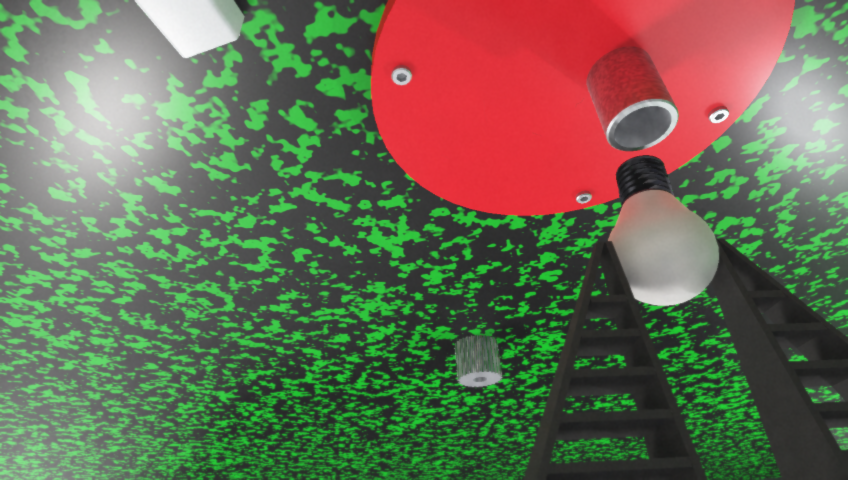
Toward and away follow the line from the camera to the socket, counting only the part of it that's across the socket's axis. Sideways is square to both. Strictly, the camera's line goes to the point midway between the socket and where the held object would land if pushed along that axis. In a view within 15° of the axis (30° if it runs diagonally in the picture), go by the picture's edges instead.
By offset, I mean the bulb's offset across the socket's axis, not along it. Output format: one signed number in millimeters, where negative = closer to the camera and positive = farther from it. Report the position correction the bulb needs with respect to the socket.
-11.3

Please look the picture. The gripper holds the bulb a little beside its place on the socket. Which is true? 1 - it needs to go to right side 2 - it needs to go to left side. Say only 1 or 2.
1

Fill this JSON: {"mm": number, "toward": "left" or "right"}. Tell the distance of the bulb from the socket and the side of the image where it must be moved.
{"mm": 4.3, "toward": "right"}

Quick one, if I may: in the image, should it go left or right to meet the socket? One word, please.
right

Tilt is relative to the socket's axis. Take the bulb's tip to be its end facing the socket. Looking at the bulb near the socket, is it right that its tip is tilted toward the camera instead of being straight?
No

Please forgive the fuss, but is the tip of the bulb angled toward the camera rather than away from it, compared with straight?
No

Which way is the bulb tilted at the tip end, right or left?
Right

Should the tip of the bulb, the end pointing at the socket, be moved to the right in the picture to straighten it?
No

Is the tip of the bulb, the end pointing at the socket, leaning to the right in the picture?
Yes
